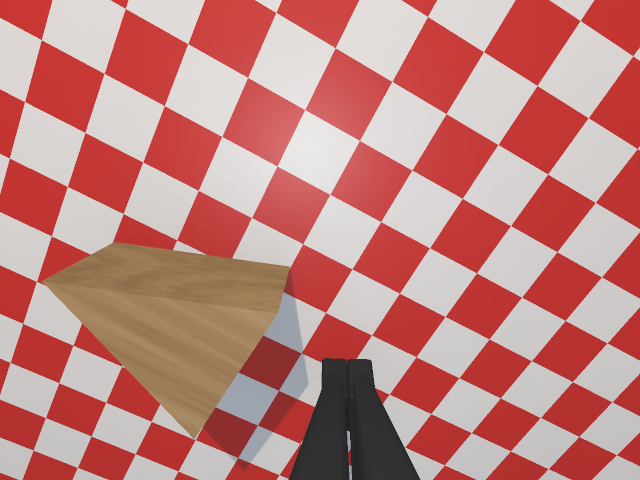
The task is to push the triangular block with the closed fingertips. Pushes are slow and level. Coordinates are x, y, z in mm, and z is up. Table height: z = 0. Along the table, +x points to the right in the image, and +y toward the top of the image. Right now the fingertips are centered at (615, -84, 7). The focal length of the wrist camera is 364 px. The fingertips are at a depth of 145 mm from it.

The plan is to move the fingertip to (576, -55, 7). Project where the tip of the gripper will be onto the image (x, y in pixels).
(242, 309)

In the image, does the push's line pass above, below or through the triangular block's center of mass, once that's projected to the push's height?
Above it

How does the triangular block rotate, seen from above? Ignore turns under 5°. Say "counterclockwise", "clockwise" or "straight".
counterclockwise
